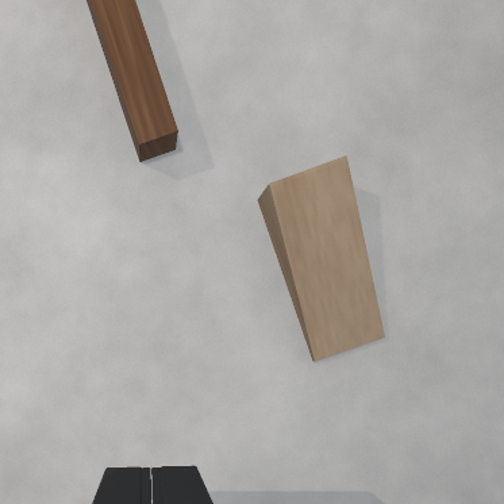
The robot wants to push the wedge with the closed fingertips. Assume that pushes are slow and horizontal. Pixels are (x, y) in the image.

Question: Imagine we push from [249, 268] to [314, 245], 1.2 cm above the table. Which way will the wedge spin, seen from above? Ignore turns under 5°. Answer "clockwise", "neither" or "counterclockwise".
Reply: neither
